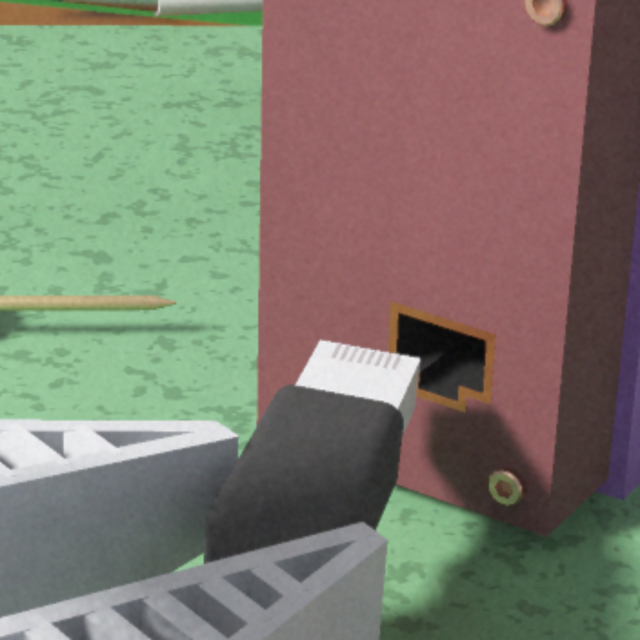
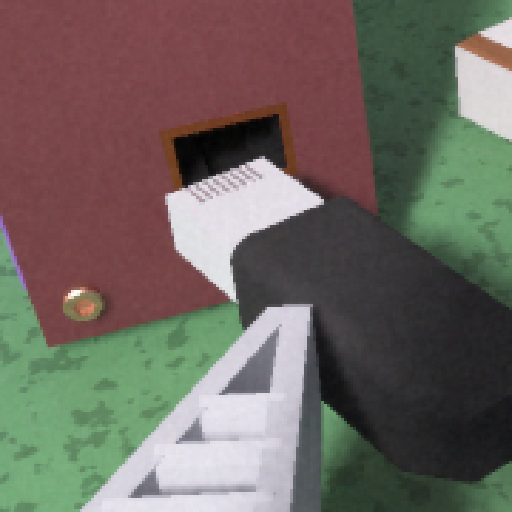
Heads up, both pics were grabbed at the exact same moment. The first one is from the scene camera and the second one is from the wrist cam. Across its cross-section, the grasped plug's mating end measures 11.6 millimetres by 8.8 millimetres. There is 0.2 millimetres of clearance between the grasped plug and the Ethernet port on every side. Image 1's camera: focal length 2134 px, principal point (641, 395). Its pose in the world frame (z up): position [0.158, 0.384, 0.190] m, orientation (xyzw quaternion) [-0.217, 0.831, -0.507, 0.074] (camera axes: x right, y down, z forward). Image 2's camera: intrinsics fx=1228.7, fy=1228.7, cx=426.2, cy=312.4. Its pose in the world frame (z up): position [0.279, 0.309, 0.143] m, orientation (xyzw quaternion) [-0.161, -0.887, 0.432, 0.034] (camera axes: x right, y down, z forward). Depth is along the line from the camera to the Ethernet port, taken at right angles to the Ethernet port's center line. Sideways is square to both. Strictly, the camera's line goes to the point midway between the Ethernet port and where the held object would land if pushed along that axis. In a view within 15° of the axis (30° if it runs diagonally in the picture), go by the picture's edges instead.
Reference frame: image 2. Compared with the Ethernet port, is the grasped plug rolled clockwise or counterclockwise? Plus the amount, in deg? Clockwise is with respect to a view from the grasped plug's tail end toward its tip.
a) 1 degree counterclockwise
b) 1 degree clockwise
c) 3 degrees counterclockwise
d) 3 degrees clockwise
d
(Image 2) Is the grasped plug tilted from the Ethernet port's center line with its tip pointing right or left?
Left
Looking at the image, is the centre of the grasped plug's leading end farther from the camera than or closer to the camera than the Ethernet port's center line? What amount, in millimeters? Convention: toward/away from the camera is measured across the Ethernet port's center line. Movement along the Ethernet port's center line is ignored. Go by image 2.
1 mm closer
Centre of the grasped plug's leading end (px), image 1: (368, 373)
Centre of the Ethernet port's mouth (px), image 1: (440, 352)
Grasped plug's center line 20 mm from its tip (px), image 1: (326, 458)
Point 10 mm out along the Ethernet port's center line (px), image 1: (395, 385)
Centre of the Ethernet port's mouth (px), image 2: (230, 152)
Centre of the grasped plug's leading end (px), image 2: (218, 202)
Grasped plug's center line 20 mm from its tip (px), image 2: (324, 286)
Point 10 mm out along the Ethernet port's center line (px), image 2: (249, 197)
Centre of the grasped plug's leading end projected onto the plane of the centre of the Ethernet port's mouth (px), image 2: (200, 154)
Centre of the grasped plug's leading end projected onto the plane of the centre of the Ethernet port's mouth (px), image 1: (416, 339)
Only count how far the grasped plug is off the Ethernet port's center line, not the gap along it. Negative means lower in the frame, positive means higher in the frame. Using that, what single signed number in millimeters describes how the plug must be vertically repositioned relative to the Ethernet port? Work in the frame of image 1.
-3 mm
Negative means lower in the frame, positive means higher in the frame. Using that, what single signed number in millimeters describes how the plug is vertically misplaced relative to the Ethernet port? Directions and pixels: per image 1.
+3 mm
